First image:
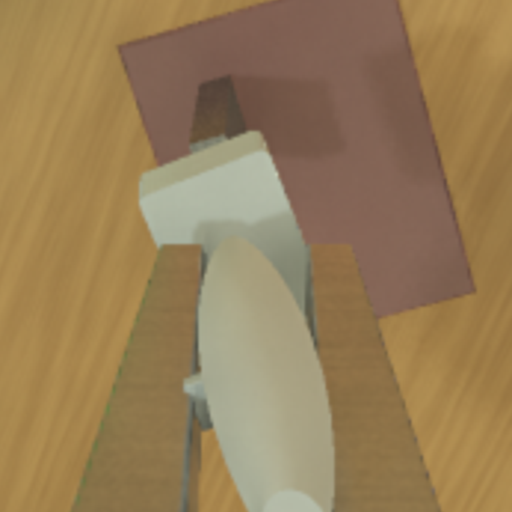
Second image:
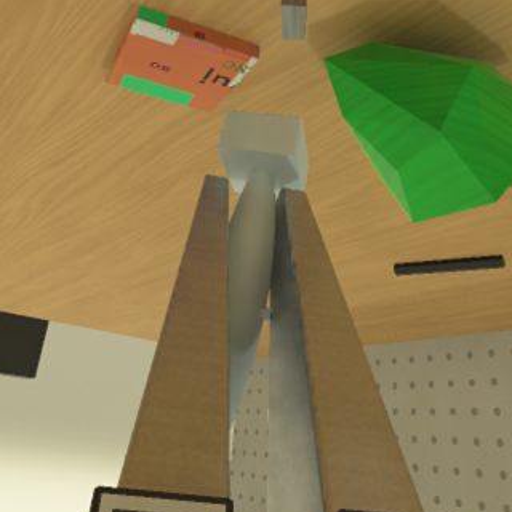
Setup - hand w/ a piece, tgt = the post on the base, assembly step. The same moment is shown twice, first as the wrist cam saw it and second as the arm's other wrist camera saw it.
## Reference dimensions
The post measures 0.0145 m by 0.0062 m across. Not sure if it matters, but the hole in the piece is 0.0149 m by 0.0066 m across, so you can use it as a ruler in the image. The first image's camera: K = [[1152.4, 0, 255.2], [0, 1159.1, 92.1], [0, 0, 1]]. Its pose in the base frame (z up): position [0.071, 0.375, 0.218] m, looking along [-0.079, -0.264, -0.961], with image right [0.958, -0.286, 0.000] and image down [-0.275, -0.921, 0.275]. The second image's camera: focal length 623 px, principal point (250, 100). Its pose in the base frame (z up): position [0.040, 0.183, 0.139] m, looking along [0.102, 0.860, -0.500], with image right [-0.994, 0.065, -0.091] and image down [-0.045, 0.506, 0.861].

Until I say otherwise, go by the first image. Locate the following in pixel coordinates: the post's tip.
(219, 180)
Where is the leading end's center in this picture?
(232, 235)
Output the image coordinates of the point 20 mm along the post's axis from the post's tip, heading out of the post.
(215, 227)
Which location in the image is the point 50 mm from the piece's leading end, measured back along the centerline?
(273, 427)
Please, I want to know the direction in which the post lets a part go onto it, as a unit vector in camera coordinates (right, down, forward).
[0.00, -0.28, 0.96]
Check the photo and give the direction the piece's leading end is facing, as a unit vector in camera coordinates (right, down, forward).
[-0.10, -0.24, 0.96]
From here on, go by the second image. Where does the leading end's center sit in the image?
(269, 139)
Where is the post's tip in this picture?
(293, 23)
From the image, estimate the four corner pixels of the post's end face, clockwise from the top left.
(280, 5), (305, 6), (304, 40), (282, 39)
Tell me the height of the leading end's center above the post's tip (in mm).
33 mm
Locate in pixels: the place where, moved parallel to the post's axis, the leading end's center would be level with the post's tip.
(279, 30)
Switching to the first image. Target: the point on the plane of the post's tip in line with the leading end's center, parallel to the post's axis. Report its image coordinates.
(236, 156)
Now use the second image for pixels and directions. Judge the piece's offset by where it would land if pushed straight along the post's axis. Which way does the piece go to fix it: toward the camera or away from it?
Toward the camera, 3 mm.
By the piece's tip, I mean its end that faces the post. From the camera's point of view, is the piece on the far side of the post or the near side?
The far side
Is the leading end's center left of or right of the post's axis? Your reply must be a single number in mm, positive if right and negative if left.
-4
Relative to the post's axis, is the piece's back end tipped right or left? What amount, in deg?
Left, 6 deg
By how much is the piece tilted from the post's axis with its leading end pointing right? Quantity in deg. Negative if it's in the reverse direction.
6
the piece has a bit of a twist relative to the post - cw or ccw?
ccw
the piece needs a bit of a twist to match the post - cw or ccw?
cw
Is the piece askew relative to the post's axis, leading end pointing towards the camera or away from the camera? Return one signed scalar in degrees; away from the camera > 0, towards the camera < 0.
0
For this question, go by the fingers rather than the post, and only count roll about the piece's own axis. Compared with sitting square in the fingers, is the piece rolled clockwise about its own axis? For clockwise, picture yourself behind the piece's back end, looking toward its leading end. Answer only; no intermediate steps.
No
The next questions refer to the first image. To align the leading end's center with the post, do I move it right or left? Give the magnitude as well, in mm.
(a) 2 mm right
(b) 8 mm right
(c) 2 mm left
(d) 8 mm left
c
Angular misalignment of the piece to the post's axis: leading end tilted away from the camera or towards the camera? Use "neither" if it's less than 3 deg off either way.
neither
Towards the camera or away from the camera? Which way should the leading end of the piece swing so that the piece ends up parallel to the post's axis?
Towards
